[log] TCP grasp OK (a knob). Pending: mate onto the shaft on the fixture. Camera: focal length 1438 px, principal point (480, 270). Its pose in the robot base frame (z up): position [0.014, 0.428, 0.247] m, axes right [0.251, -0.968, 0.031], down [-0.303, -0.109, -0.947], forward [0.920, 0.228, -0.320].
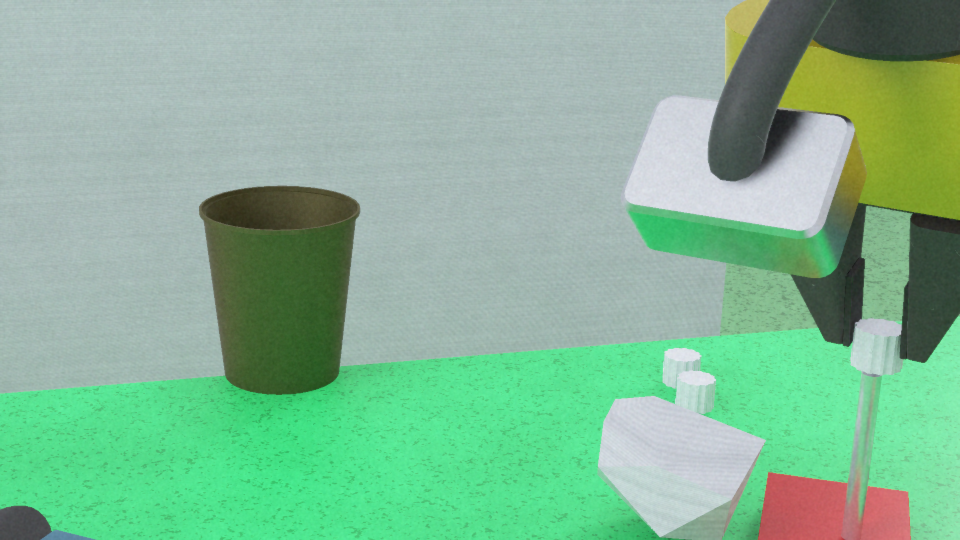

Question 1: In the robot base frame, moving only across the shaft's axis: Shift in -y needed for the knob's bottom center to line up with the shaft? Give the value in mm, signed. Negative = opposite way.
-0.9
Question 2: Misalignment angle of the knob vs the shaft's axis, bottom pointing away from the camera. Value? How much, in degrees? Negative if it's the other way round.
0
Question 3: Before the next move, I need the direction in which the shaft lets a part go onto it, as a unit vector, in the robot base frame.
[0.00, 0.00, -1.00]
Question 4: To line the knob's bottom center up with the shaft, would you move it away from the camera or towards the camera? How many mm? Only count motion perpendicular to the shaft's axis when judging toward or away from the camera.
Away, 1.0 mm
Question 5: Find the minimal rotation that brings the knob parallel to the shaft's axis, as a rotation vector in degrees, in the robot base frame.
[0, 0, 0]
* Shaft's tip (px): (872, 371)
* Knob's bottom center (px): (876, 365)
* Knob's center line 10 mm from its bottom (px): (879, 336)
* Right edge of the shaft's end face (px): (880, 372)
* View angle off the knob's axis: 69°
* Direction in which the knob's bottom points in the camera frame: [-0.03, 0.95, 0.32]
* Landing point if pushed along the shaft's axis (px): (875, 372)
